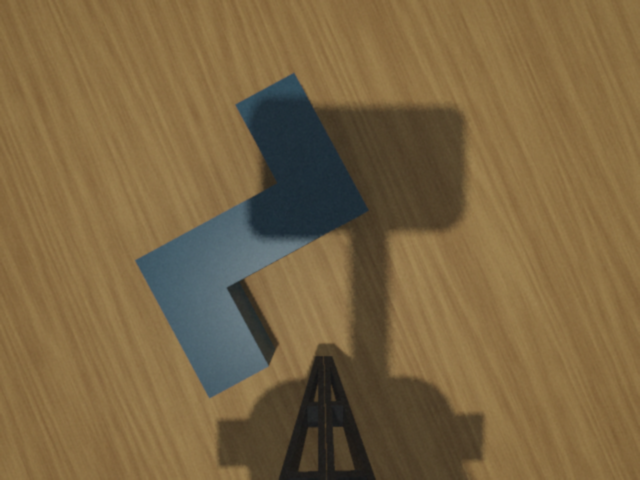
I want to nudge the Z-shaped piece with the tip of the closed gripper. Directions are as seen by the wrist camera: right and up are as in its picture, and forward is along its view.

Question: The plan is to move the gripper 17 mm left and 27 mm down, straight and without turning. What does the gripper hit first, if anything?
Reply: Nothing

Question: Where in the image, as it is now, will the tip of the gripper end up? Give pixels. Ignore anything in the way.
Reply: (278, 433)
